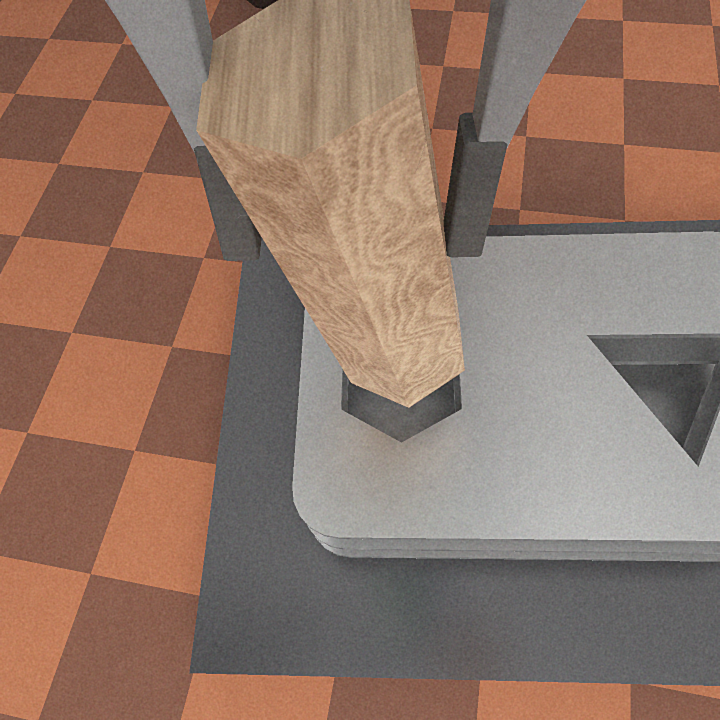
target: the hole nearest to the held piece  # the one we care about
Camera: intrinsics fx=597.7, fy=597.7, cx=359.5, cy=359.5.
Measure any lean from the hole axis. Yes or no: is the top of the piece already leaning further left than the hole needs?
yes
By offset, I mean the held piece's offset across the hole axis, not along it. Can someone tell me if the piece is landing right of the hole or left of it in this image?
It's landing right of it.
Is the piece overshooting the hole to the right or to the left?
right
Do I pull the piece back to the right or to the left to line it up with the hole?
left
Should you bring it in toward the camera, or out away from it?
In toward the camera
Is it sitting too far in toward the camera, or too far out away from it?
Too far out away from it
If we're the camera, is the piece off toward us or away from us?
away from us
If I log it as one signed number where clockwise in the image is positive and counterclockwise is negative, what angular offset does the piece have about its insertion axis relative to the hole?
-2°
